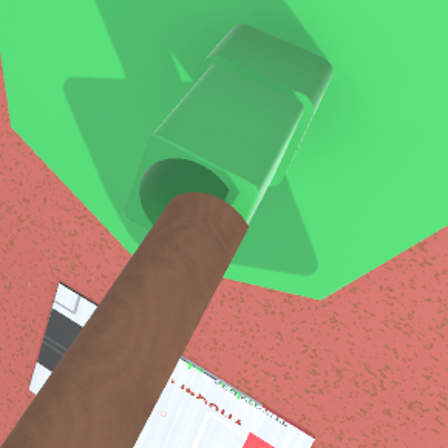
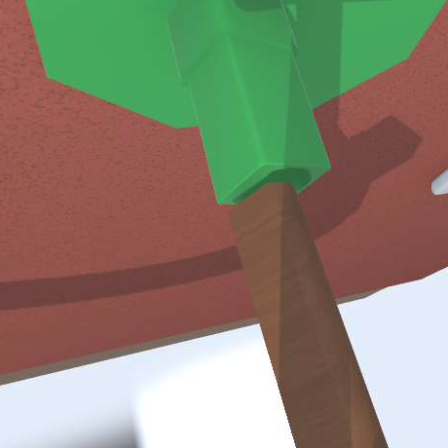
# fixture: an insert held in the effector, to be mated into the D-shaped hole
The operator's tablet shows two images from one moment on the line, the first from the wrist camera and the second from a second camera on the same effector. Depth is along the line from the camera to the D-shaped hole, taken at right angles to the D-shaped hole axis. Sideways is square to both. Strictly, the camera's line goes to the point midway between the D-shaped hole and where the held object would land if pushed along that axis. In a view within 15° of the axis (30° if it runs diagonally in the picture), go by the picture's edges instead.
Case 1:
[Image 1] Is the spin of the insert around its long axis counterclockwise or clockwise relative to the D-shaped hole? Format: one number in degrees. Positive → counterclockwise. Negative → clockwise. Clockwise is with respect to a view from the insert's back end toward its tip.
-11.5
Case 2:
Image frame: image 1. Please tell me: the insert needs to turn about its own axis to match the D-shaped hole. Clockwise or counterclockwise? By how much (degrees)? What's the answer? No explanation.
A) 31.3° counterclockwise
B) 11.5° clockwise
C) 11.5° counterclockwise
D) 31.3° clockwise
C
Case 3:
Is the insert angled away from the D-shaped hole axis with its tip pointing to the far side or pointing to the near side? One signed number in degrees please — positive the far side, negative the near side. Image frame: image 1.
-3.5
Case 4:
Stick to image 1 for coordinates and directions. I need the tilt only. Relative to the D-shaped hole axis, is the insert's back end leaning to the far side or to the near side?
far side
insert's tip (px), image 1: (207, 232)
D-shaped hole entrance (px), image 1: (186, 204)
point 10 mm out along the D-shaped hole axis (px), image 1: (168, 231)
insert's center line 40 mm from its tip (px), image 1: (116, 386)
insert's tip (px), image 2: (261, 199)
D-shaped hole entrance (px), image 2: (275, 185)
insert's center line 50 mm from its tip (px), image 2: (330, 411)
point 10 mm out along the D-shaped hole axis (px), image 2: (285, 221)
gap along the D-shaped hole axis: 0.004 m
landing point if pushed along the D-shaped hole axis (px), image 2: (257, 185)
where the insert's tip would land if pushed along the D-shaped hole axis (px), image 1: (214, 221)
